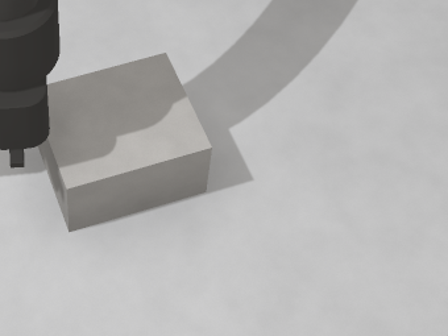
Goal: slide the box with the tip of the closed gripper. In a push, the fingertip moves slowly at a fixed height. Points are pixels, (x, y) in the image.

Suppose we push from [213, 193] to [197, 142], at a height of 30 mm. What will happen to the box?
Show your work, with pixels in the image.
In the image, it goes mostly up.
The center of mass is at [118, 140].
The push's line passes right of the center of mass.
Pushing up, right of the center of mass, turns it counterclockwise.
Answer: It slides, and turns counterclockwise by about 25° (seen from above).
